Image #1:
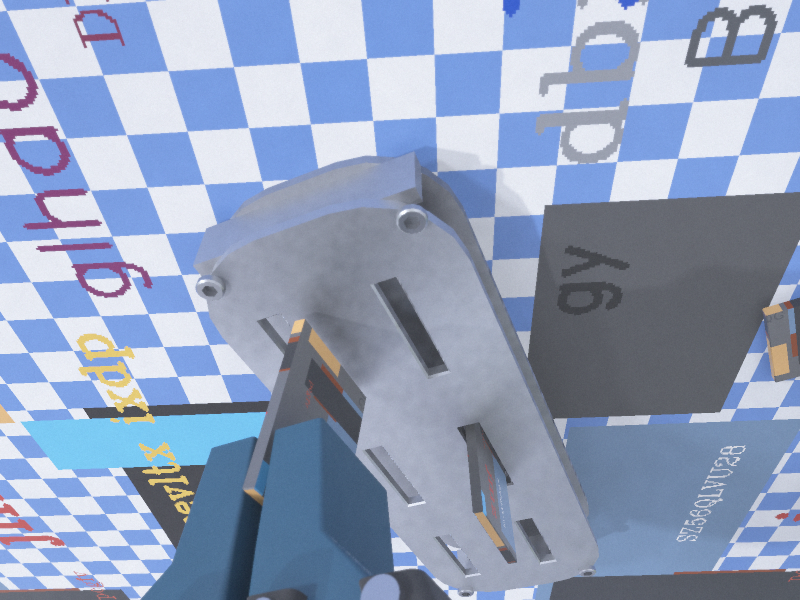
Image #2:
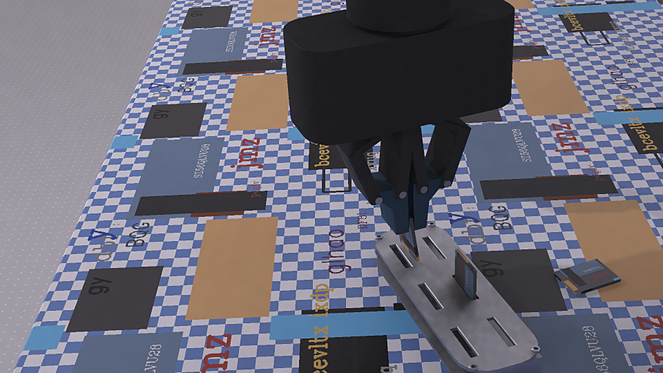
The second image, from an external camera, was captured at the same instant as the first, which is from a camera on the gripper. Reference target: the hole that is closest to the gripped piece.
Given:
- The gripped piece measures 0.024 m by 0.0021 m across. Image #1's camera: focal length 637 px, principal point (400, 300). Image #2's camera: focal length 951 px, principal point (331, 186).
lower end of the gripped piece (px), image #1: (332, 360)
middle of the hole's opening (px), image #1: (305, 363)
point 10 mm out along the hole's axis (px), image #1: (298, 405)
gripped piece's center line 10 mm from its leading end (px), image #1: (321, 405)
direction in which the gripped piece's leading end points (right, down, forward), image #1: [0.12, -0.72, 0.68]
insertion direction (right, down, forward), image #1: [0.00, -0.68, 0.73]
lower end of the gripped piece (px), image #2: (409, 251)
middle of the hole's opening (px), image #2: (400, 255)
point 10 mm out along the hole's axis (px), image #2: (400, 242)
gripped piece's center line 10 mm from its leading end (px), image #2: (407, 238)
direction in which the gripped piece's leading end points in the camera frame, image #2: [0.18, 0.82, 0.54]
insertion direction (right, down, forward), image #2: [0.06, 0.86, 0.51]
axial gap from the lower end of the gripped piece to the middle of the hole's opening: 1.7 mm
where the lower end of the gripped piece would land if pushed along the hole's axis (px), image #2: (409, 253)
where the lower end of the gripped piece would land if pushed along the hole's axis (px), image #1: (333, 353)

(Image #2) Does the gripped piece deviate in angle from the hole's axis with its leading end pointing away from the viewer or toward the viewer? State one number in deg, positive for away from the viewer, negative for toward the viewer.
3

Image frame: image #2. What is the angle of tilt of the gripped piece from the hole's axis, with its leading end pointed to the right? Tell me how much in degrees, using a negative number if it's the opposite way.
7

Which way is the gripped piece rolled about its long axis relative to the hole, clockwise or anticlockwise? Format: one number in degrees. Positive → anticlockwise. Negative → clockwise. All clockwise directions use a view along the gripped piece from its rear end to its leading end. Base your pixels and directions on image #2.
1

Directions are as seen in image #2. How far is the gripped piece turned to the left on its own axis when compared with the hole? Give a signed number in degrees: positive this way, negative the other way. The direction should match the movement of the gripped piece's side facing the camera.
-1

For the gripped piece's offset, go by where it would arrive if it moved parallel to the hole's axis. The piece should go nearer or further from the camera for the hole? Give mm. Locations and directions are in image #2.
Nearer, 2.6 mm.

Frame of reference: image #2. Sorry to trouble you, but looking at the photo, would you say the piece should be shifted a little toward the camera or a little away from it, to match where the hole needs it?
toward

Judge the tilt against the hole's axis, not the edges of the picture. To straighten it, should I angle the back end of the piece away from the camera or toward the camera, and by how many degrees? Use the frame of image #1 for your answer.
Toward the camera, 4 degrees

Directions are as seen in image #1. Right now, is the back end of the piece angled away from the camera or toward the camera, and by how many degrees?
Away from the camera, 4 degrees
